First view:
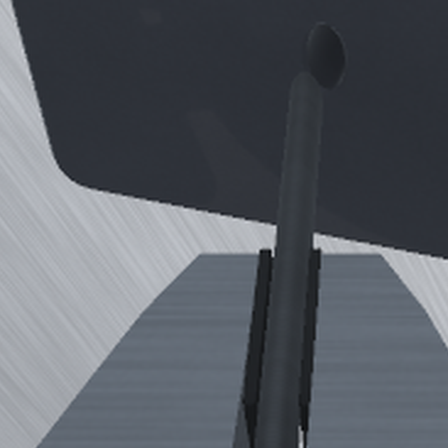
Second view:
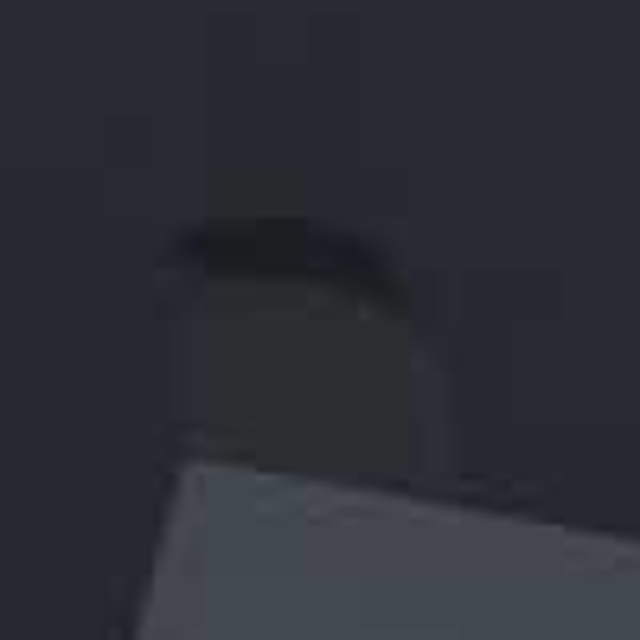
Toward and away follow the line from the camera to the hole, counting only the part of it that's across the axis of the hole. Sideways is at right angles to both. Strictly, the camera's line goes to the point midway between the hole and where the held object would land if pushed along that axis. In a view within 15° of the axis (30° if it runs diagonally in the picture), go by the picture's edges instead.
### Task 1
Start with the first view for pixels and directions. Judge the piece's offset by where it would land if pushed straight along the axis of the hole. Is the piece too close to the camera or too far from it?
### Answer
Too far
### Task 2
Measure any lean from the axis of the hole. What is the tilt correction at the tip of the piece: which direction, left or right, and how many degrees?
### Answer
Right, 14°
